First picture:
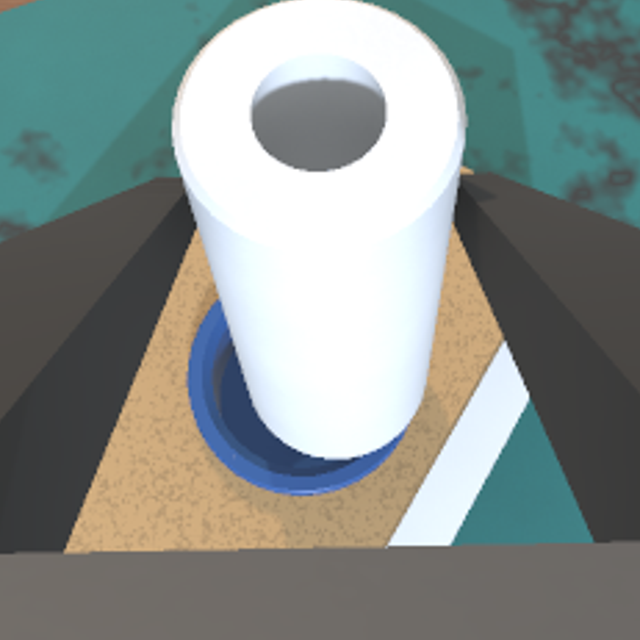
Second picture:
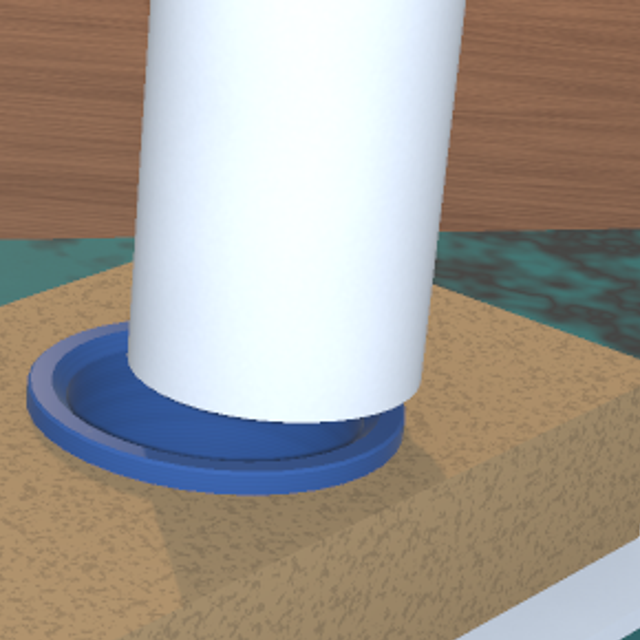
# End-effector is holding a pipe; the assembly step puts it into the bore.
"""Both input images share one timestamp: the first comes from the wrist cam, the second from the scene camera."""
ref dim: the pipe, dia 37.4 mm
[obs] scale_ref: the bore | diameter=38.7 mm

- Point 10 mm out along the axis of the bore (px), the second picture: x=224, y=318
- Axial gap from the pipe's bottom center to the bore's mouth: 5 mm
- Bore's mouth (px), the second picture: x=216, y=389
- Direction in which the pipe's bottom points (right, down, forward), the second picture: [-0.04, 0.90, 0.43]
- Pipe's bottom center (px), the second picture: x=273, y=365
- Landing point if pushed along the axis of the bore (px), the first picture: x=336, y=370
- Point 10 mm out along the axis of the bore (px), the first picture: x=302, y=355
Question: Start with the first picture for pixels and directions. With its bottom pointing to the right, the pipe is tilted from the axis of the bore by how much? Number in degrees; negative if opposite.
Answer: +1
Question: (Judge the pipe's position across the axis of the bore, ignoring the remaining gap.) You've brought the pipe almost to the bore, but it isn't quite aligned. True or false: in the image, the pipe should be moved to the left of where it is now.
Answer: True
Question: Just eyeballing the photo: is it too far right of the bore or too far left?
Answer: It's too far right.
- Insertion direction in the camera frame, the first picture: [0.00, 0.53, 0.85]
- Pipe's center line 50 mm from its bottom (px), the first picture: x=330, y=272
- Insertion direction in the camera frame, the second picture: [-0.06, 0.89, 0.45]
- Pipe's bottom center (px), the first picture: x=336, y=364
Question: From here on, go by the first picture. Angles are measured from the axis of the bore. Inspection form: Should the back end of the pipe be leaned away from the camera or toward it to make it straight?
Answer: The back end should be leaned 2° toward the camera.
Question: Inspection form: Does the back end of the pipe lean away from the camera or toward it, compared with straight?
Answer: The back end leans 2° away from the camera.
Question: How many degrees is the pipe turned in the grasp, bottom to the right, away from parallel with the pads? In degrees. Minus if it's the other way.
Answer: +1
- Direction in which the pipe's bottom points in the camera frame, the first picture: [0.03, 0.55, 0.83]
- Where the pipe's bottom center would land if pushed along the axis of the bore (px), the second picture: x=269, y=397
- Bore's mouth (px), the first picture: x=303, y=369
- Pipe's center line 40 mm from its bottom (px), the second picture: x=301, y=57
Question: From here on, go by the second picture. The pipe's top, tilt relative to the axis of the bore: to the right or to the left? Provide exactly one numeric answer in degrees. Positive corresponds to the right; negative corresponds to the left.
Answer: -1
